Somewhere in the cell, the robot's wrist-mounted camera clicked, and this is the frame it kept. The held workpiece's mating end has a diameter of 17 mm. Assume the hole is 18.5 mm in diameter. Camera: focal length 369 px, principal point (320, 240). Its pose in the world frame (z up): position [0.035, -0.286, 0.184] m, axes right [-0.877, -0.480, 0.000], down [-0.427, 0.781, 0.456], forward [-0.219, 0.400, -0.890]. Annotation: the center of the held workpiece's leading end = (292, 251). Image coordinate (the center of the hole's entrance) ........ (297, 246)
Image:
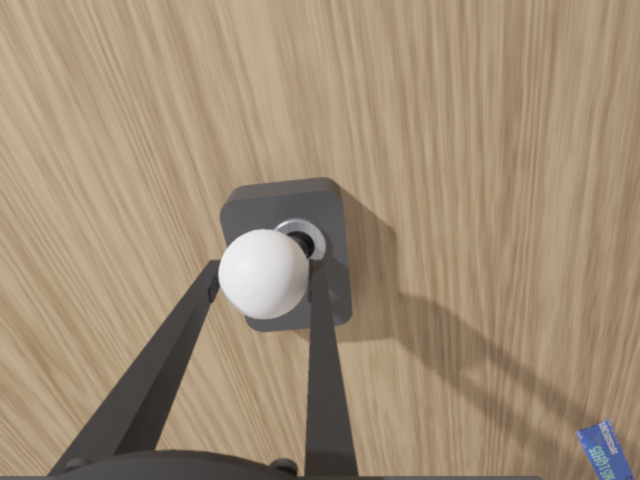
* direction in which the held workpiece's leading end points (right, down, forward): [0.23, -0.21, 0.95]
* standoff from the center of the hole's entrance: 4 mm
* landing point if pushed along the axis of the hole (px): (293, 247)

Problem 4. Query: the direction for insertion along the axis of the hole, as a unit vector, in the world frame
[0.00, 0.00, -1.00]

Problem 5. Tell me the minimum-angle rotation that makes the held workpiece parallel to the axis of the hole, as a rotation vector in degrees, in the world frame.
[-6, -19, 0]

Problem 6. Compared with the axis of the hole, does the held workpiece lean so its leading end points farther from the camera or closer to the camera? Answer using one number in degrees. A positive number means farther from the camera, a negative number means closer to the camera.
12

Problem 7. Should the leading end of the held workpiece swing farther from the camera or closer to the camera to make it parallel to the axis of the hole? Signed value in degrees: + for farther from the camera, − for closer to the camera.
-12

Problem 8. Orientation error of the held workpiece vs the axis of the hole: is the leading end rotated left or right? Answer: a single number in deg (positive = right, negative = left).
15

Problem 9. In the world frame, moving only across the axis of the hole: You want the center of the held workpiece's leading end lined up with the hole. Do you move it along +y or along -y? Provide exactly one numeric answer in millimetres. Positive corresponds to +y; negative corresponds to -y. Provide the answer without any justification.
-2

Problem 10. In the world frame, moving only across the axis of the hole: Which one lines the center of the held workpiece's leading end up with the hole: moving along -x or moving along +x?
-x

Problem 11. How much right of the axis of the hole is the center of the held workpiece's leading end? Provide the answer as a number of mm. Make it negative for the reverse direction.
-2

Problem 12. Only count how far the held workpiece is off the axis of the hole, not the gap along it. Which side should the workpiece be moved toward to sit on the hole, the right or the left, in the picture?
right

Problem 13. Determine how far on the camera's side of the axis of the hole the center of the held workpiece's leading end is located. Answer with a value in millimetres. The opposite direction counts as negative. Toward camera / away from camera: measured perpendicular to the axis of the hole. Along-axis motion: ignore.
-1
